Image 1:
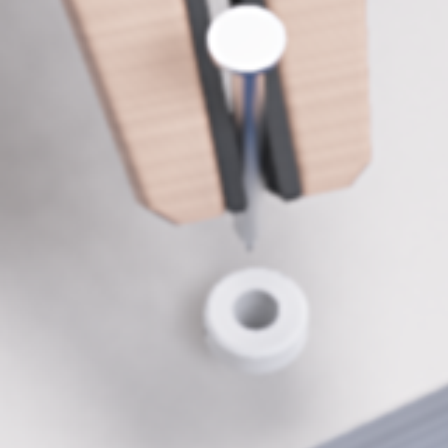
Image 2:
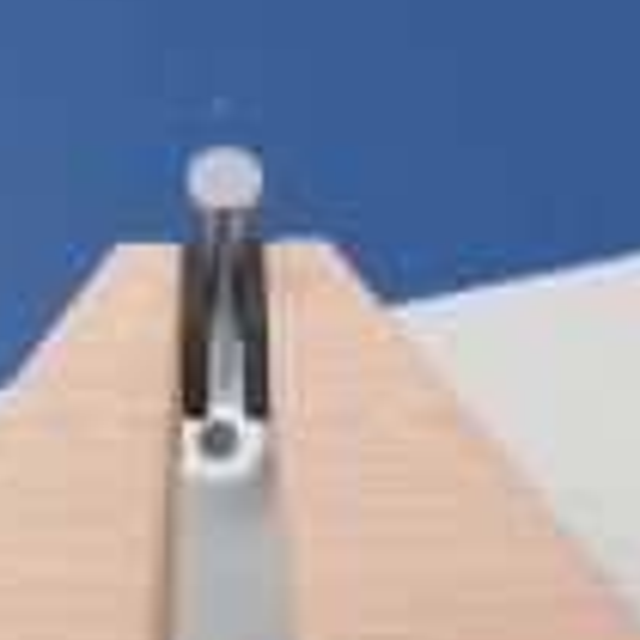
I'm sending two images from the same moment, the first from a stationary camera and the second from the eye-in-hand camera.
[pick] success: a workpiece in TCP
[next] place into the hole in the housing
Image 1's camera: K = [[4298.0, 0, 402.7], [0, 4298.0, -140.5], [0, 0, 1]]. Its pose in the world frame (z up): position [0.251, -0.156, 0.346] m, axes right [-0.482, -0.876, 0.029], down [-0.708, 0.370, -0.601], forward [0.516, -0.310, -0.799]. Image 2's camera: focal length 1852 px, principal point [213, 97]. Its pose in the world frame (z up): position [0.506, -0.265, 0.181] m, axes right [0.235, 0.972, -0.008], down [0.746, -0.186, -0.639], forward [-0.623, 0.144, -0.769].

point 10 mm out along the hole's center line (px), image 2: [217, 385]
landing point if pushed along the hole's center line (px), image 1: [249, 308]
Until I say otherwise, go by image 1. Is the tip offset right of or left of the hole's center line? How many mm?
0.6 mm left
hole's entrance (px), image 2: [218, 440]
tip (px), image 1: [249, 250]
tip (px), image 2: [223, 389]
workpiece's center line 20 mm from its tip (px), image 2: [224, 263]
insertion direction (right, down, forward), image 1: [-0.03, 0.60, 0.80]
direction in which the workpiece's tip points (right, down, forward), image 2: [0.00, 0.64, 0.77]
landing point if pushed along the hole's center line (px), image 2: [224, 442]
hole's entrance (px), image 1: [255, 309]
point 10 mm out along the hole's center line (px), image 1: [256, 248]
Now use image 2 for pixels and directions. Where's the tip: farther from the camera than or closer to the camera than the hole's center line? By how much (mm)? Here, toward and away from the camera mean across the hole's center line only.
0.2 mm closer
